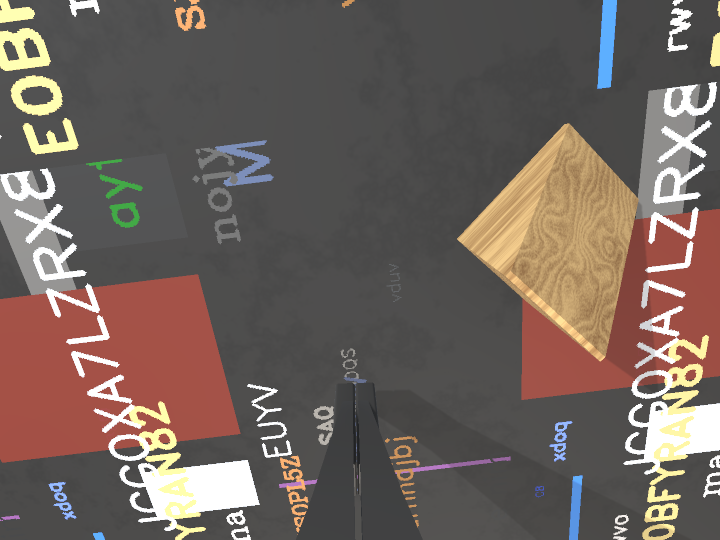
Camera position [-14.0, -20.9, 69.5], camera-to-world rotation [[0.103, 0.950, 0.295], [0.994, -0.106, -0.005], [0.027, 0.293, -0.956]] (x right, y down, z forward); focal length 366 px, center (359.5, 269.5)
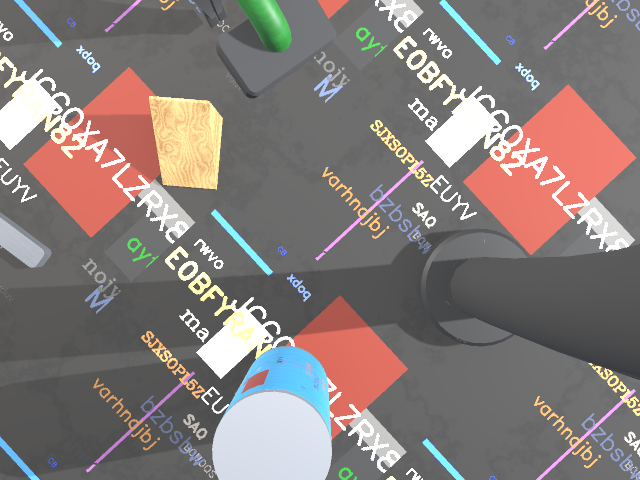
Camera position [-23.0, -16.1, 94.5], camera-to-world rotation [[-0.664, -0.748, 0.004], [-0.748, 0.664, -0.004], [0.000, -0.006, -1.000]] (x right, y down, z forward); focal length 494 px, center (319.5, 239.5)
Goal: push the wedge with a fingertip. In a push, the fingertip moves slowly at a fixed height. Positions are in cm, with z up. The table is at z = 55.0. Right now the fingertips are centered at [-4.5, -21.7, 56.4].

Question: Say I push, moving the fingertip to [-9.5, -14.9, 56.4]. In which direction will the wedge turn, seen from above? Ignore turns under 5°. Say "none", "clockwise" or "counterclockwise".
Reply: none
